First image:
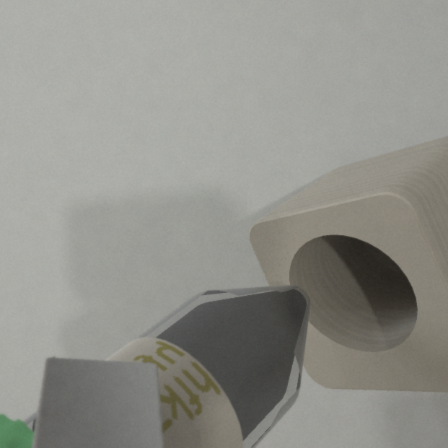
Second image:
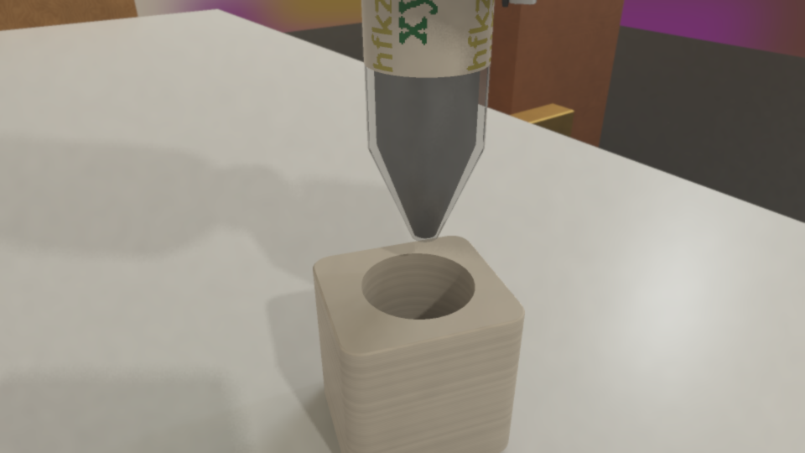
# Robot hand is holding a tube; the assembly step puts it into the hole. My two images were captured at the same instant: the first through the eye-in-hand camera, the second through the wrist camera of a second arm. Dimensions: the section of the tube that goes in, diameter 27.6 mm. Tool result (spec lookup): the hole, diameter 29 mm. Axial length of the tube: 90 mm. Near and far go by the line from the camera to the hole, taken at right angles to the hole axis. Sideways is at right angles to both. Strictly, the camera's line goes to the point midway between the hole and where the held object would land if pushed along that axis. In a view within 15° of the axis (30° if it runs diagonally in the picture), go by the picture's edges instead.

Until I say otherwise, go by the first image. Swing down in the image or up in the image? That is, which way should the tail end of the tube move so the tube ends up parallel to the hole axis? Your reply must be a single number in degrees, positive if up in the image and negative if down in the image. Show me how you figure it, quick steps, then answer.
Tip at [296, 298]
30 mm back along its center line: [220, 366]
If it were straight, that would be at [221, 365]
The difference has a component of 0.2 px down in the image
At about 5.51 px/mm, that's 0.2 / 5.51 = 0.0 mm
Its tail end leans asin(0.0 / 30) = 0° that way
=> 0
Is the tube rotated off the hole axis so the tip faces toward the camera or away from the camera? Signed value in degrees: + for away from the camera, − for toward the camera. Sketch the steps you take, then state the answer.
If it were straight, the tube would be seen about 41° from end-on
It's seen about 41° from end-on
Its tail end leans 41 - 41 = 0°
=> 0
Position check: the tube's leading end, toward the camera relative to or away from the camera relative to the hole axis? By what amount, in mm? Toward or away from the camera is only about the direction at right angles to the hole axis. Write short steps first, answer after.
The first image: tip at [296, 298], hole at [348, 293]
The second image: tip at [424, 235], hole at [418, 283]
Let g be the gap along the axis, d the offset away from the first image's camera, and s the offset downward in the first image
s ≈ -6.8 mm
In the first image it looks 8.6 mm out along the axis: 0.6 g + 0.8 d + 0.03 s = 8.6
In the second image it looks 1.6 mm across the axis (right is positive): -0.76 d - 0.65 s = 1.6
Solving: g = 9.7 mm, d = 3.7 mm
=> away, 3.7 mm
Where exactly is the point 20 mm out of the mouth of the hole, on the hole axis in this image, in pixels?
[306, 335]
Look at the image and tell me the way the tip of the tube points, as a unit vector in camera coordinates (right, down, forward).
[0.72, -0.31, 0.62]
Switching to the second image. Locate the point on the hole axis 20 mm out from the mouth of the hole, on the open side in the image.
[418, 214]
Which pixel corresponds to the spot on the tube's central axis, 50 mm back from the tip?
[427, 34]
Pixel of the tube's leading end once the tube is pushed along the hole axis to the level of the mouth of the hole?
[424, 267]
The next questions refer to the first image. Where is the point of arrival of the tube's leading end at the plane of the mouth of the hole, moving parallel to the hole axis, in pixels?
[316, 280]
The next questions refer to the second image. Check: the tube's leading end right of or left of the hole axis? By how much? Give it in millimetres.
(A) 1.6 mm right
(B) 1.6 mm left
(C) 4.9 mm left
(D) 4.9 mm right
A
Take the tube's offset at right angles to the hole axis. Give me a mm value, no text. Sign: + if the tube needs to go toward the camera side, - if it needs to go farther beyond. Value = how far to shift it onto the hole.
7.5
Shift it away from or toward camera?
Toward
